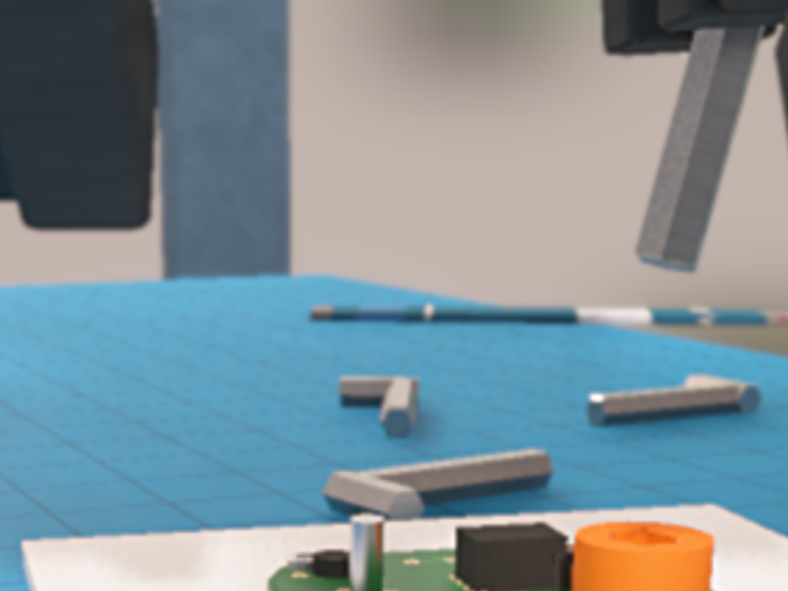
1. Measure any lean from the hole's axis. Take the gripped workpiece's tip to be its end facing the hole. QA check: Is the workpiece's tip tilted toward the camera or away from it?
The tip is tilted 12° toward the camera.
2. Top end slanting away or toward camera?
away
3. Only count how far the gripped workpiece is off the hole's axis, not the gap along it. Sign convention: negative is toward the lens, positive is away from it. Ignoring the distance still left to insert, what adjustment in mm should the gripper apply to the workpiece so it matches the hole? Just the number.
2.1
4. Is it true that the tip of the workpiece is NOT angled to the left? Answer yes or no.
no
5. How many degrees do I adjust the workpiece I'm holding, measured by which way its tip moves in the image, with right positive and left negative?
12°
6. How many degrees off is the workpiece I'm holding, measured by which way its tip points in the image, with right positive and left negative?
-12°
